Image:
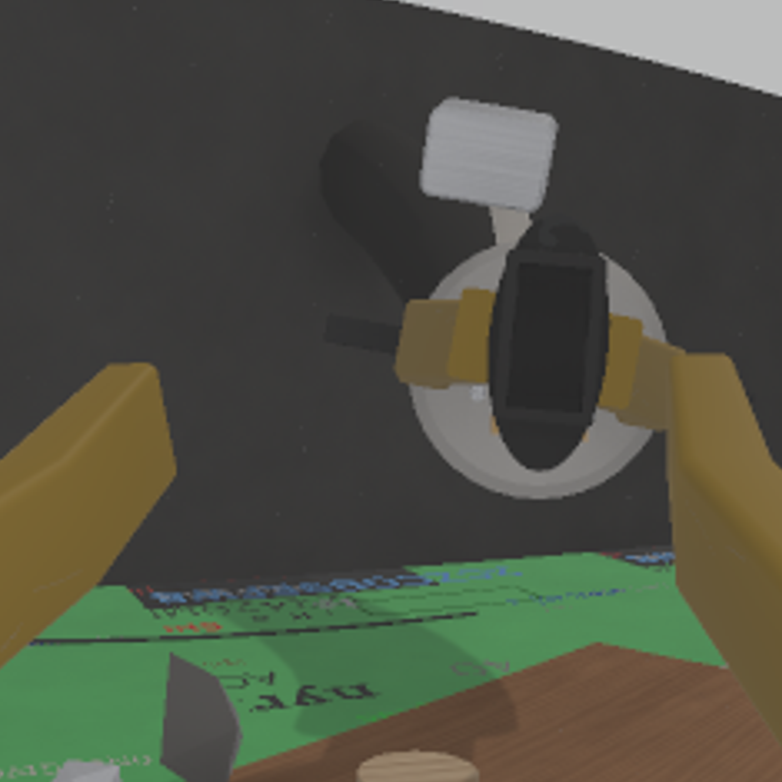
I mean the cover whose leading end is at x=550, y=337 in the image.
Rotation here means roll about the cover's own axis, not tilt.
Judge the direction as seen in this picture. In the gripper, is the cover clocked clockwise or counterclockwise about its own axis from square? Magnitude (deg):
6° counterclockwise
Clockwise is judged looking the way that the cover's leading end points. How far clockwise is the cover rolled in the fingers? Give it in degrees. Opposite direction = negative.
6
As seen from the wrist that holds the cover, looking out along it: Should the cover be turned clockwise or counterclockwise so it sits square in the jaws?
Counterclockwise
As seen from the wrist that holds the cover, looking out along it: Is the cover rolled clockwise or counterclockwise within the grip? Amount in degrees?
6° clockwise
